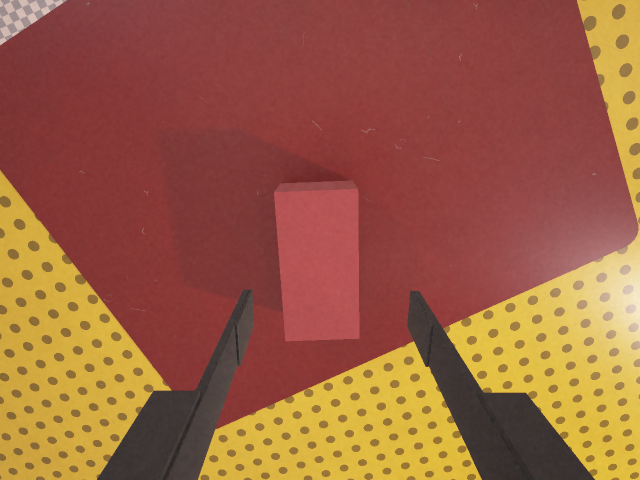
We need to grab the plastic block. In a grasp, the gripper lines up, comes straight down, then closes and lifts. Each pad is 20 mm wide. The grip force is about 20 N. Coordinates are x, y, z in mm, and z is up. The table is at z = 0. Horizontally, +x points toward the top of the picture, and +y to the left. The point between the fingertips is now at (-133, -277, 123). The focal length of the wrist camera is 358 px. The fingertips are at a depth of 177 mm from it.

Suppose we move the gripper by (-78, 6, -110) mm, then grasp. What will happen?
It slips out as the fingers close.

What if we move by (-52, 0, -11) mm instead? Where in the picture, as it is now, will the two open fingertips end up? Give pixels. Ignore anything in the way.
(261, 381) and (397, 382)

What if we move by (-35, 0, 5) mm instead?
(255, 374) and (405, 375)
